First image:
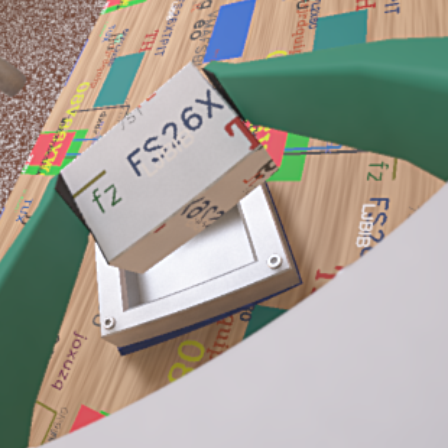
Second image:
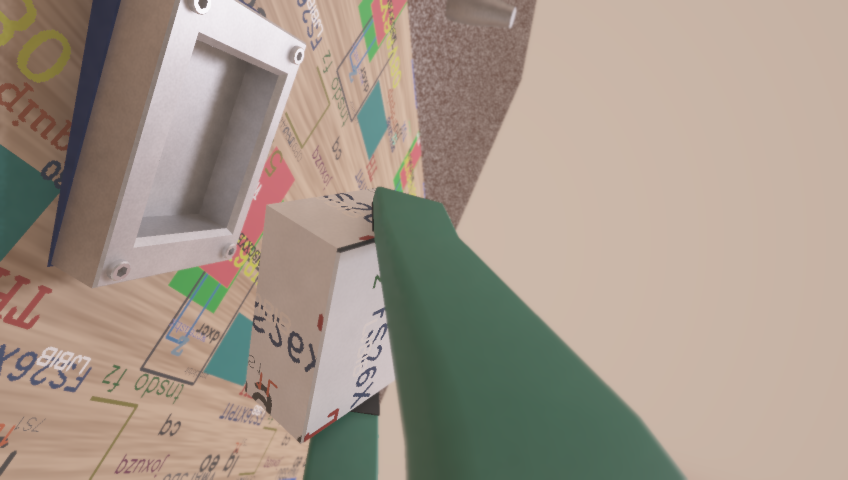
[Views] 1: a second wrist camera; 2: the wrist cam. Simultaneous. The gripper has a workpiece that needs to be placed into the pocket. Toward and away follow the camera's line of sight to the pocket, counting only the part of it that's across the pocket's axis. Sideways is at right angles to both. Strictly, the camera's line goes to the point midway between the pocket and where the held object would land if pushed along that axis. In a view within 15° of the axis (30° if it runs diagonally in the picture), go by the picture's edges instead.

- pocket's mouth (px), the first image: (179, 246)
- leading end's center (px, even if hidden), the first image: (181, 182)
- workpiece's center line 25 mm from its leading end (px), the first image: (151, 160)
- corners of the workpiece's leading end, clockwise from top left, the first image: (98, 190), (215, 95), (276, 169), (144, 271)
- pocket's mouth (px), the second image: (218, 151)
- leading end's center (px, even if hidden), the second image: (310, 285)
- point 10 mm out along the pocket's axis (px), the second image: (243, 164)
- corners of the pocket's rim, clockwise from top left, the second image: (201, 41), (283, 77), (230, 230), (141, 240)
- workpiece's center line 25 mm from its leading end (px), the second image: (371, 328)
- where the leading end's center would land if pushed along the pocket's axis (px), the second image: (180, 216)
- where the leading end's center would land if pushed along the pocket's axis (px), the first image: (230, 241)
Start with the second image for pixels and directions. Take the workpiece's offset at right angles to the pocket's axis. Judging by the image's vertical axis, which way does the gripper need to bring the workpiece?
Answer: Up
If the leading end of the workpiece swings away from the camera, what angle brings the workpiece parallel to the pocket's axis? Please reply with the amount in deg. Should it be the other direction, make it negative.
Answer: -17
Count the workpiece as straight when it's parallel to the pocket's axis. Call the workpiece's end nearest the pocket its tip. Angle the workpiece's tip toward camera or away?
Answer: toward
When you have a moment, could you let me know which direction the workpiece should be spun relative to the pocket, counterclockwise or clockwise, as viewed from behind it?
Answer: Clockwise
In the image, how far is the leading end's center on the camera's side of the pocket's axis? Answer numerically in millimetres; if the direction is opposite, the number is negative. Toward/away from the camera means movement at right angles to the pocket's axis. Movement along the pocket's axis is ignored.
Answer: 0.4
